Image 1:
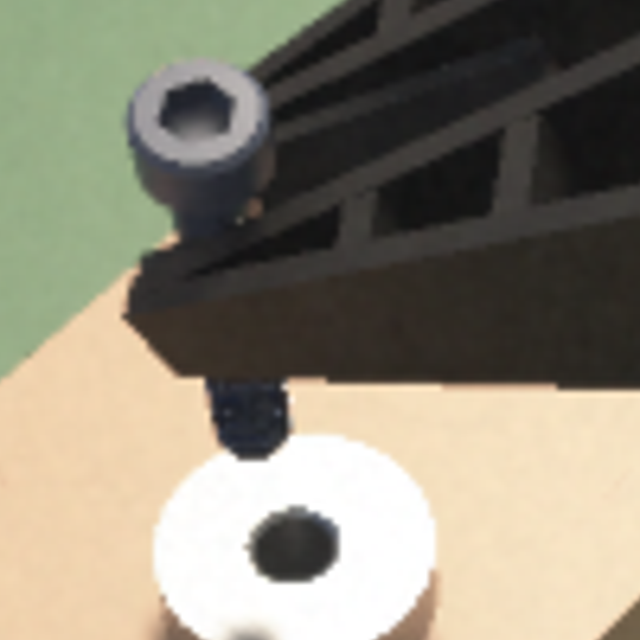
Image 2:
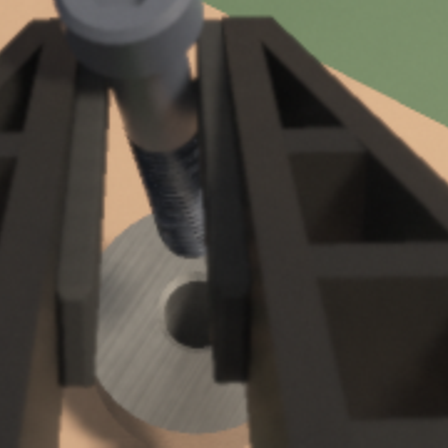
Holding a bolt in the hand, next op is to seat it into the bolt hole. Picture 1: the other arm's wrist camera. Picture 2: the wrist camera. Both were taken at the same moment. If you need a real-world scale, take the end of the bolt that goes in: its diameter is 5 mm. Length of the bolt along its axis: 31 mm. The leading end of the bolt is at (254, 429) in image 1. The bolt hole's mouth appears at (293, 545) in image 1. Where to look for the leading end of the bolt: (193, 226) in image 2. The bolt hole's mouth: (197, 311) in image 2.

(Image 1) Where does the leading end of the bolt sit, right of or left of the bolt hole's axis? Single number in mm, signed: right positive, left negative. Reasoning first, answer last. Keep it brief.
Tip at (254, 429), bolt hole at (293, 545)
Gap along the axis ≈ 11.7 mm
Pushed straight in, it lands at (271, 544)
Its miss has a component of 22.0 px left
Scale that way ≈ 15.6 px/mm
Offset = 22.0 / 15.6 = 1.4 mm
Final answer: -1.4
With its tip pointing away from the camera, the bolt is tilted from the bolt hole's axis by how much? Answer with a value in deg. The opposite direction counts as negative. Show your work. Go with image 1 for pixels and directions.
Tip at (254, 429)
30 mm back along its center line: (198, 123)
If it were straight, that would be at (202, 82)
The difference has a component of 38.5 px towards the camera
At about 13.87 px/mm, that's 38.5 / 13.87 = 2.8 mm
Its top leans asin(2.8 / 30) = 5° that way, so its tip points away from the camera
Final answer: +5
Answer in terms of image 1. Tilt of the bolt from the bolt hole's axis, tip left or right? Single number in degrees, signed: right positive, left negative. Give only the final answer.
+1
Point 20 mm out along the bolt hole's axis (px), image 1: (265, 344)
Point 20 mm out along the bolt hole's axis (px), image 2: (190, 192)
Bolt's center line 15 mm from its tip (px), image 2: (164, 124)
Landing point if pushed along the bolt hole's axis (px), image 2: (197, 292)
